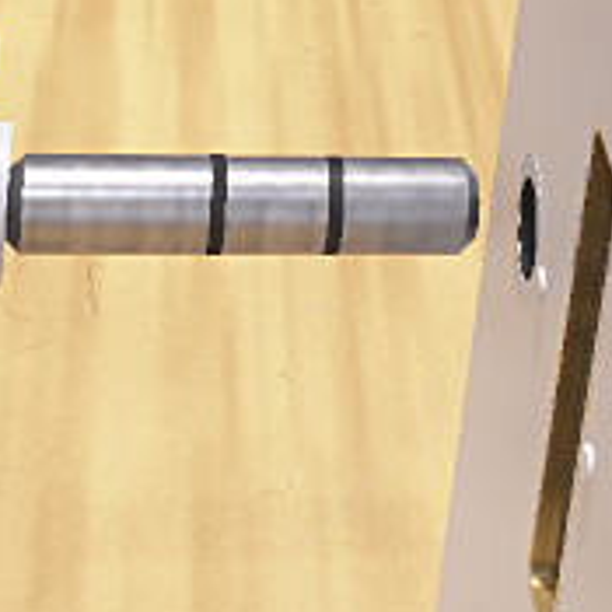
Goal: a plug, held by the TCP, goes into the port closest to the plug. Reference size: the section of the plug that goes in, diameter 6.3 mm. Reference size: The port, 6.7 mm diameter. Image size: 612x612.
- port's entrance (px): (528, 228)
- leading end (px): (474, 206)
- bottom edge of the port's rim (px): (527, 281)
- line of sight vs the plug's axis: 80°
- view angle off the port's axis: 79°
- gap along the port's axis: 3.2 mm
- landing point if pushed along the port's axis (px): (521, 206)
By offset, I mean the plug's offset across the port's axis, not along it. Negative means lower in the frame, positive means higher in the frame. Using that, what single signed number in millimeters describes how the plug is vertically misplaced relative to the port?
+1.4 mm
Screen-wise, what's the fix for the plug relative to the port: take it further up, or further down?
Take it further down on the screen.
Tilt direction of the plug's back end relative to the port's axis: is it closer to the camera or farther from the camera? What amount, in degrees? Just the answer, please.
0°
